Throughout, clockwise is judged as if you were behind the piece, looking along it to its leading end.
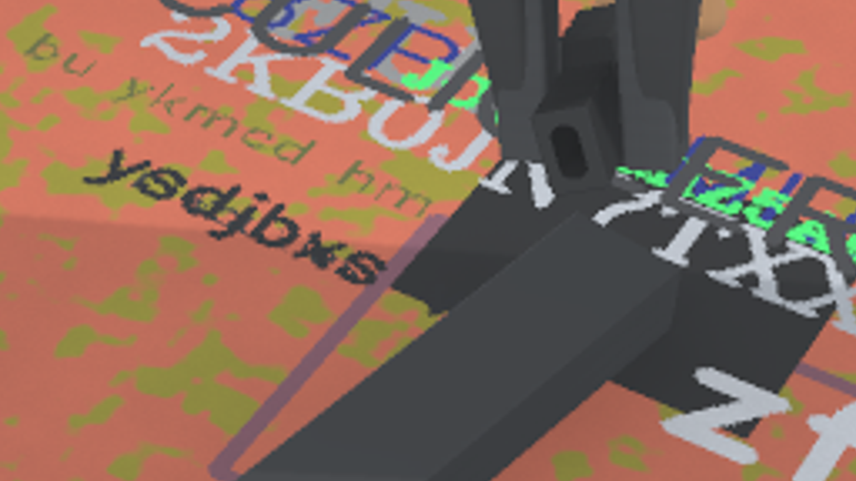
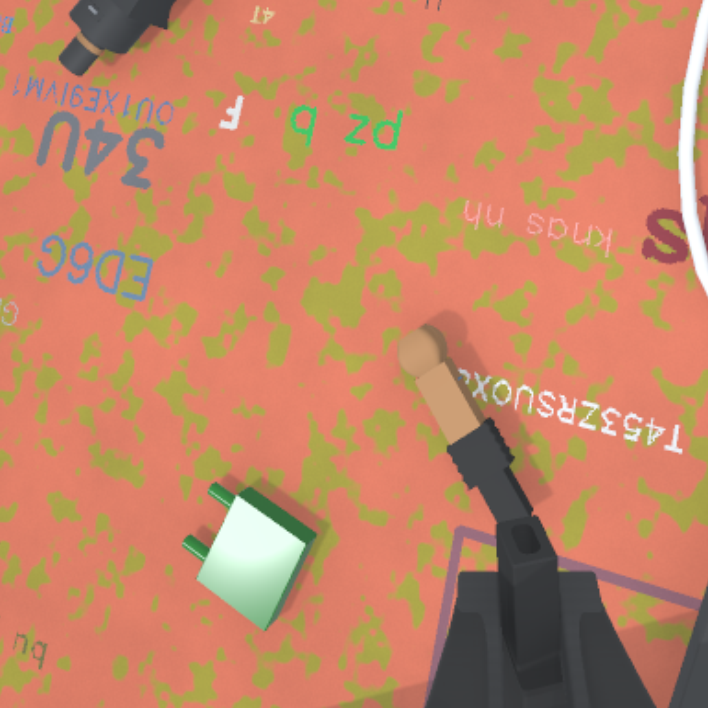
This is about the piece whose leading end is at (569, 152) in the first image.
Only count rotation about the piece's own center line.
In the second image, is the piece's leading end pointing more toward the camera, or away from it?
toward
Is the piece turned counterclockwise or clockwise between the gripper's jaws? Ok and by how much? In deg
clockwise, 13 degrees
